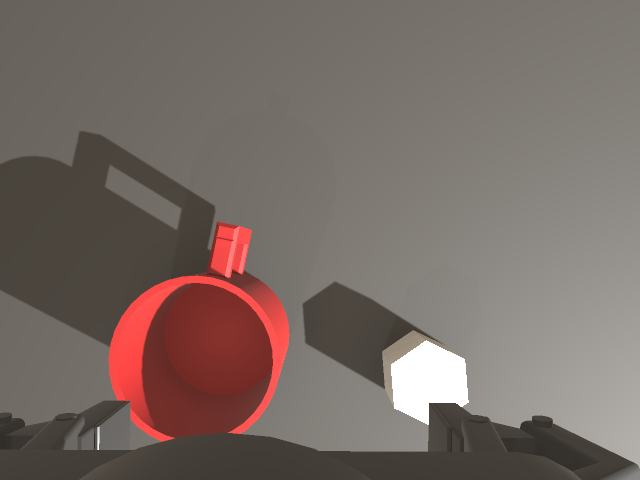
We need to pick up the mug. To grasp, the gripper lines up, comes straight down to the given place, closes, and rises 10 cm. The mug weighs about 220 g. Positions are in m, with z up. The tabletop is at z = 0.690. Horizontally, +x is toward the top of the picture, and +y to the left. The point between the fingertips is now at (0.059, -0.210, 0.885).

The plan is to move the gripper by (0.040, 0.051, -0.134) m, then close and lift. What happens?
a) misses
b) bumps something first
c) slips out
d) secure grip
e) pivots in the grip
d

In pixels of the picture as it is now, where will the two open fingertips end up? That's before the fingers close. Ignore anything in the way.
(123, 268) and (279, 269)

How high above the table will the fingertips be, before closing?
0.061 m
